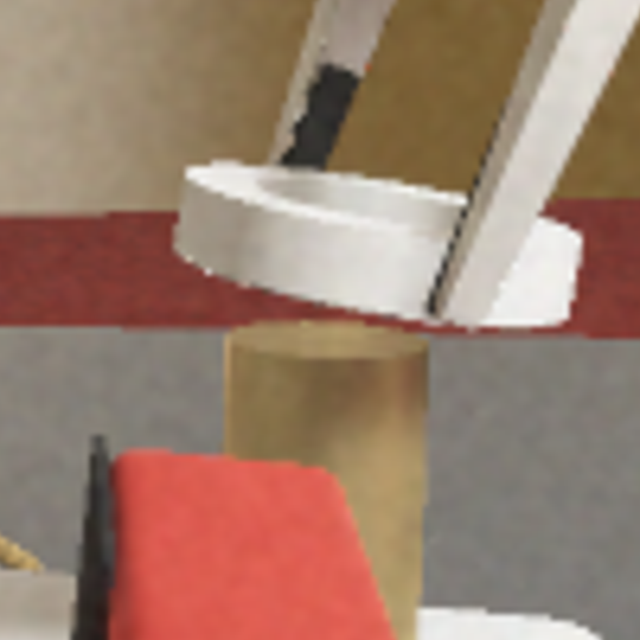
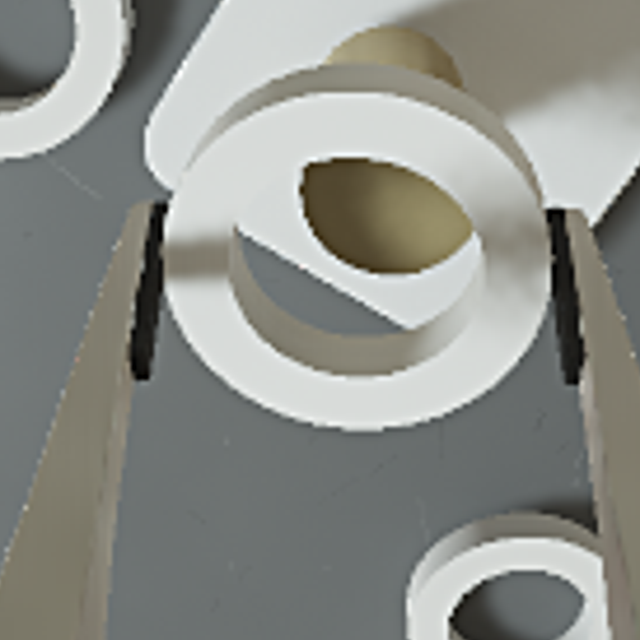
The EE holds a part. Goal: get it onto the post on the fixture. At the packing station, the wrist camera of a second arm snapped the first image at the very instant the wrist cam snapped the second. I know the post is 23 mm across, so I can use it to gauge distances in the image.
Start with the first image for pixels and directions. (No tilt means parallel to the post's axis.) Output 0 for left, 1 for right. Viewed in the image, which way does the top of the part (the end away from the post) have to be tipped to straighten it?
0
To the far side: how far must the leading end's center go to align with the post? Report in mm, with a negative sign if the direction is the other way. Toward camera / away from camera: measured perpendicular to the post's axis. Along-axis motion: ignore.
2
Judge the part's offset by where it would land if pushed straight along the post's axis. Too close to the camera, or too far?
Too close.
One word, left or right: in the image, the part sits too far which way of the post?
right
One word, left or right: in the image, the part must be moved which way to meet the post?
left
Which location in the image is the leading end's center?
(368, 280)
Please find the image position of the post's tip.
(327, 339)
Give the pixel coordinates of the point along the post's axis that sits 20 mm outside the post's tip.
(332, 164)
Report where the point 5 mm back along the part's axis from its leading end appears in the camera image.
(376, 237)
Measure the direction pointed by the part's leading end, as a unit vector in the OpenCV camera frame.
[-0.15, 0.98, 0.12]
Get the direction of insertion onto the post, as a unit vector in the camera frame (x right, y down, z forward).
[-0.02, 0.99, 0.10]
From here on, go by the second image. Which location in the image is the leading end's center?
(360, 235)
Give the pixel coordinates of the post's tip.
(393, 190)
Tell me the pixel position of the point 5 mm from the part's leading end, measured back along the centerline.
(357, 256)
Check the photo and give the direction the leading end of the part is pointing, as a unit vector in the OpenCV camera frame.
[-0.03, -0.52, 0.86]
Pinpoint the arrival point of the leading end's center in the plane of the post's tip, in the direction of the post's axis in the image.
(360, 213)
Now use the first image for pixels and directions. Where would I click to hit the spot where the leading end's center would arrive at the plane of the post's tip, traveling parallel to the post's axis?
(366, 345)
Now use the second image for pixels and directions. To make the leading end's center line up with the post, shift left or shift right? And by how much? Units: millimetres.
4 mm right
